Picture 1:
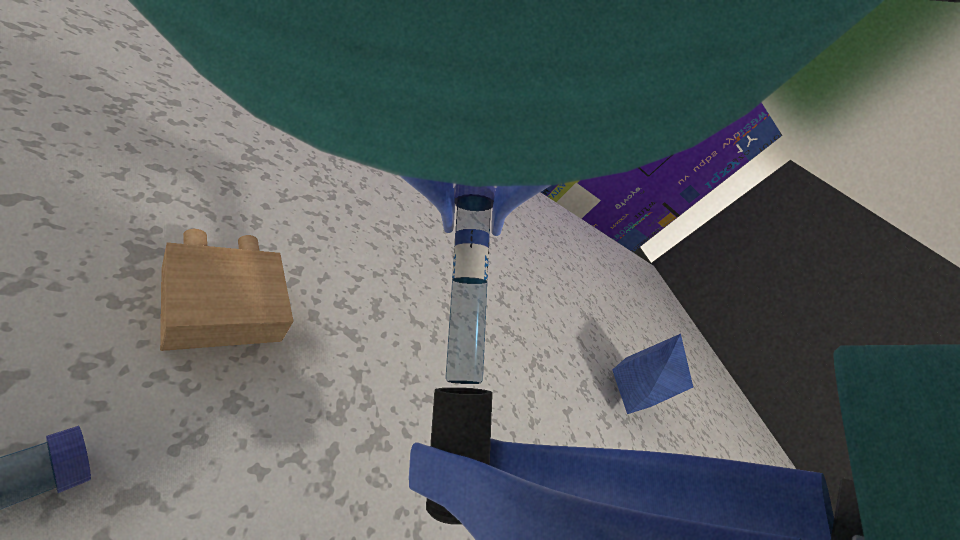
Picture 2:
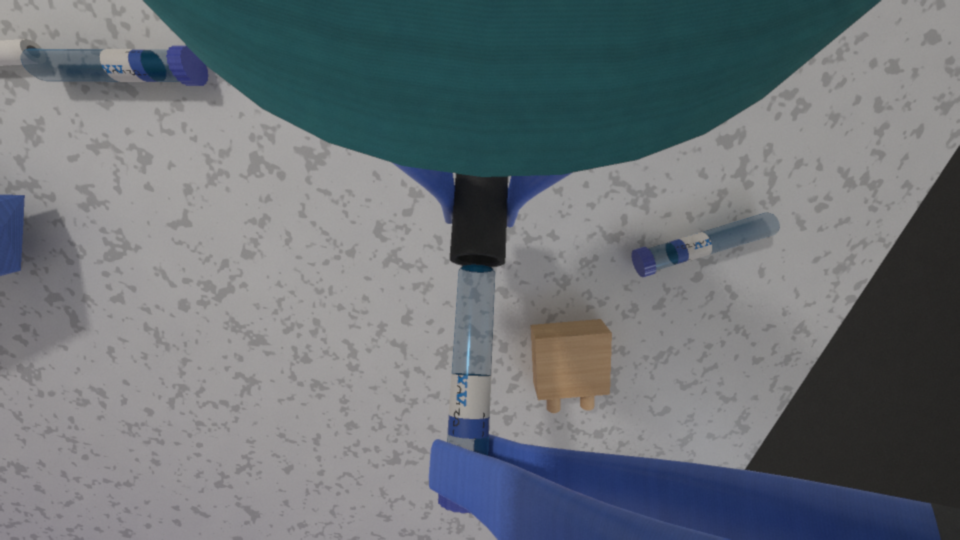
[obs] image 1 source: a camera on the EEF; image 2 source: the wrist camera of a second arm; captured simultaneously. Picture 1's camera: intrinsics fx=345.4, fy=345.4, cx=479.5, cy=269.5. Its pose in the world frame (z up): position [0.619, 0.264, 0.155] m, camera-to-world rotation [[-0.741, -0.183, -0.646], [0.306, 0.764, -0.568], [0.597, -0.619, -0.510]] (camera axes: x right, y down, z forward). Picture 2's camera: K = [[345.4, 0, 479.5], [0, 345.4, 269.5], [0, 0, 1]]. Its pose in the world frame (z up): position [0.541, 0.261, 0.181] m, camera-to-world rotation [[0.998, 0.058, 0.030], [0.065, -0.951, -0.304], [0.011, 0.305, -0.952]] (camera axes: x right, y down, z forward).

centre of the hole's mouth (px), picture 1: (463, 390)
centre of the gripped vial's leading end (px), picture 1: (464, 382)
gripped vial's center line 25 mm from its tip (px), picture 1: (468, 305)
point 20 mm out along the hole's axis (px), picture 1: (467, 328)
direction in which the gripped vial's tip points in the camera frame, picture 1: [-0.05, 0.97, -0.22]
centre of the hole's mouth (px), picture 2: (477, 261)
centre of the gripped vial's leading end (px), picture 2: (477, 268)
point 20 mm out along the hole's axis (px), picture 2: (474, 321)
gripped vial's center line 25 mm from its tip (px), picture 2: (472, 345)
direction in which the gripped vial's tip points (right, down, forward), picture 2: [0.05, -0.97, 0.24]
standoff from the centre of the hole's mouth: 2.7 mm
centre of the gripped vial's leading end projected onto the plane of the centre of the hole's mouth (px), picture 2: (477, 261)
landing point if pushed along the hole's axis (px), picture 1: (463, 390)
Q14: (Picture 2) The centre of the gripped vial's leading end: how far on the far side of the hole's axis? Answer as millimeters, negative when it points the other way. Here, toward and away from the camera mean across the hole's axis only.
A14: 0.0
